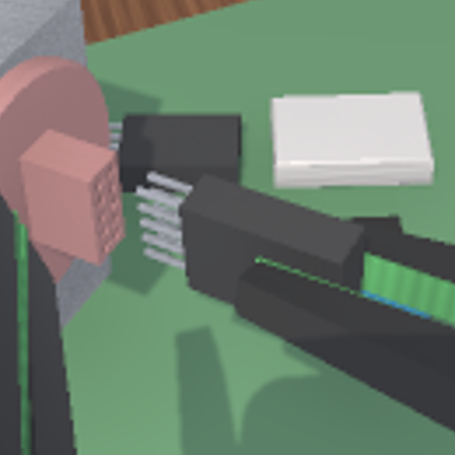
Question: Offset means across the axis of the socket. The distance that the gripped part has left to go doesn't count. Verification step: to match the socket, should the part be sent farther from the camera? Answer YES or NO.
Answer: YES

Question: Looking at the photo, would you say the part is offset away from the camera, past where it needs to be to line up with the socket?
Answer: No

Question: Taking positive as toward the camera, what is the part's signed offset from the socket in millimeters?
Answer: +6.8 mm

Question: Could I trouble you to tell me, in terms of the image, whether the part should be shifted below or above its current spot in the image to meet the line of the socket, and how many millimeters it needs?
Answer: Below, 1.6 mm

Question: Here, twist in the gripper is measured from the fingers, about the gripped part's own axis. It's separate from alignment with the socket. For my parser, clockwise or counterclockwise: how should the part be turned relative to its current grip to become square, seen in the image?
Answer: clockwise

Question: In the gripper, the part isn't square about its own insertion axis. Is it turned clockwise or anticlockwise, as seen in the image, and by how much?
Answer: anticlockwise, 20°
